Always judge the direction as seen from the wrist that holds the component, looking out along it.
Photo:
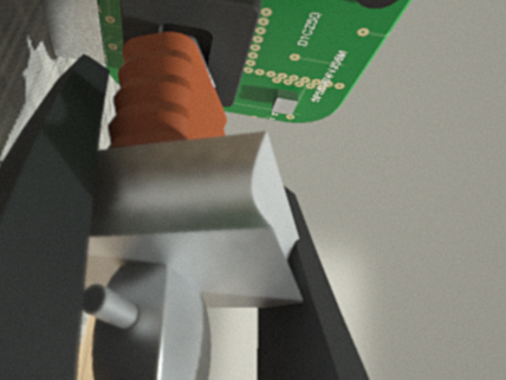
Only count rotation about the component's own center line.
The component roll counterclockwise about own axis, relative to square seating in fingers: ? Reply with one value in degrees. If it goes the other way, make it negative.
-30
